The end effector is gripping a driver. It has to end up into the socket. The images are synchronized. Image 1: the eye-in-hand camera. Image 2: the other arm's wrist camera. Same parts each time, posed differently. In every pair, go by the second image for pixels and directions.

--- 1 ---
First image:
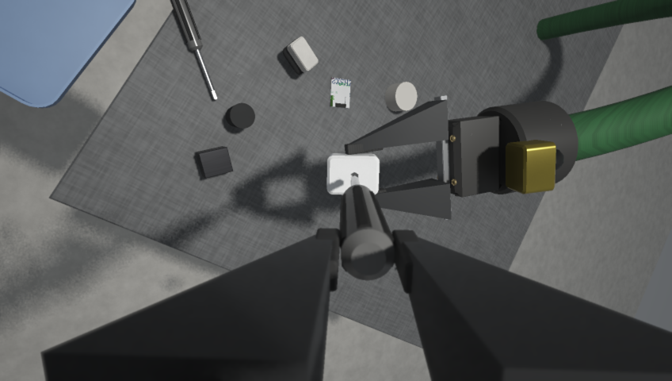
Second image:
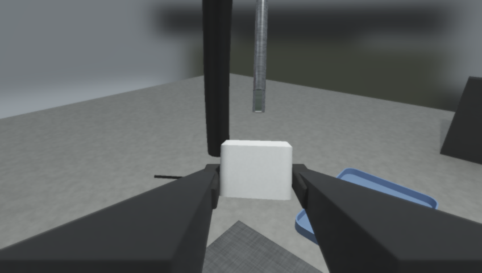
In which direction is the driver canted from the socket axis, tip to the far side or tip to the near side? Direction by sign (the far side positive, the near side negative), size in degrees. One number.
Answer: 1
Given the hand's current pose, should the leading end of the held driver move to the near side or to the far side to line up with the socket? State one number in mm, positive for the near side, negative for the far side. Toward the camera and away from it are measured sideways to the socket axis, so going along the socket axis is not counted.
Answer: 0.1
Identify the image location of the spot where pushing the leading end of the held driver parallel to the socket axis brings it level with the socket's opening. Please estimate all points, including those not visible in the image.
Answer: (257, 143)

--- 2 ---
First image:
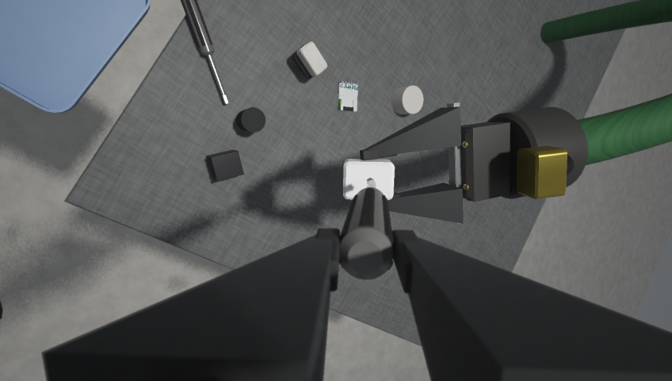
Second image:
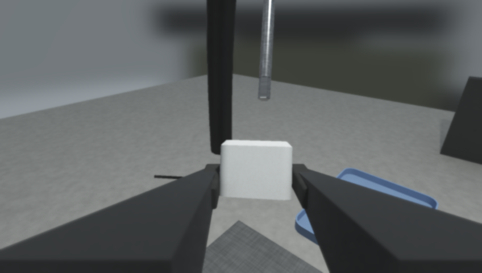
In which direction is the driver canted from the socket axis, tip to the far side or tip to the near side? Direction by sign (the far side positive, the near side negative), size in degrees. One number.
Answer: -5
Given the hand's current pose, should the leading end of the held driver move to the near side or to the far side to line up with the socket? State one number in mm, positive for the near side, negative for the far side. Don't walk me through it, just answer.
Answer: 0.0
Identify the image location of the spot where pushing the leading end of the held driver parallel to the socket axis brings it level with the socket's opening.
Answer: (262, 143)

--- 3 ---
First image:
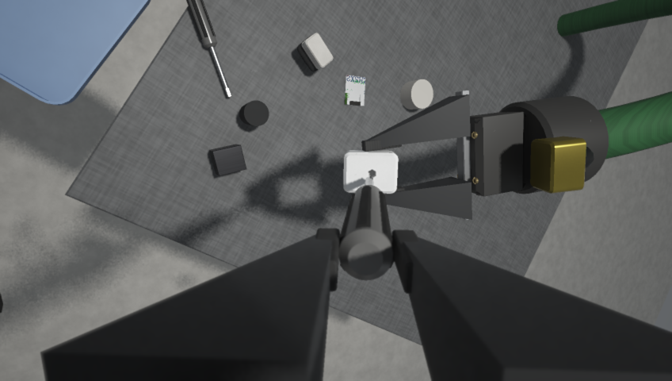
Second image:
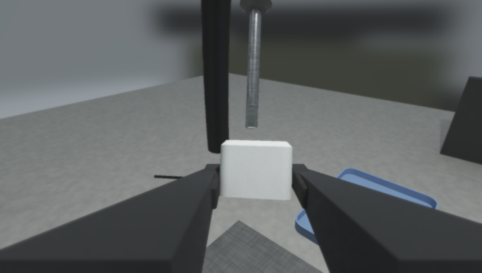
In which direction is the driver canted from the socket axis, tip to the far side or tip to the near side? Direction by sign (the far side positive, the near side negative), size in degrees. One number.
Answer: -2
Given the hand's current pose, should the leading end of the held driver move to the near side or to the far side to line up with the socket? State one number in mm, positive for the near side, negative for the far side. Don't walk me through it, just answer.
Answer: 1.9
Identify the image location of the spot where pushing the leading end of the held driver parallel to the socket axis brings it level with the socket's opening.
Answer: (250, 143)

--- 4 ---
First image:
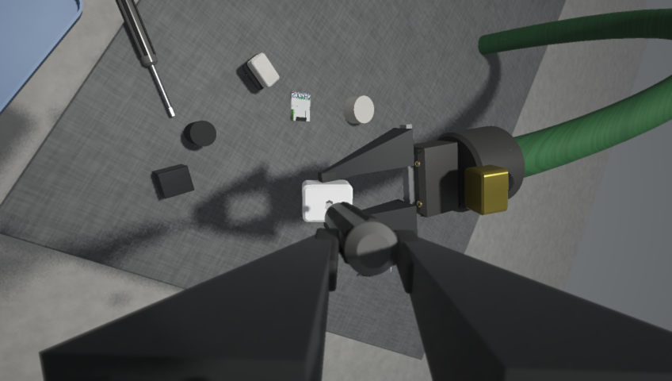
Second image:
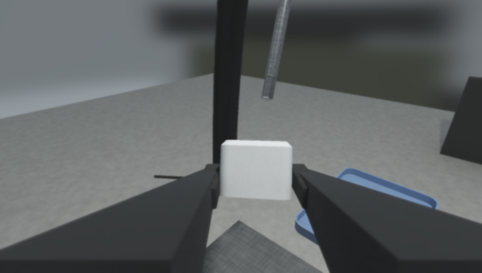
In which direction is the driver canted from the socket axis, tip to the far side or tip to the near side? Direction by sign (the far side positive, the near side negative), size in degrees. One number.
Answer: 1
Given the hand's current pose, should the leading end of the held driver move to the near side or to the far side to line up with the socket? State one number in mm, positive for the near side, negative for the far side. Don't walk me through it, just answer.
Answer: 2.1
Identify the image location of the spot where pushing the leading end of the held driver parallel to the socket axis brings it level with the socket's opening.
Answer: (265, 144)
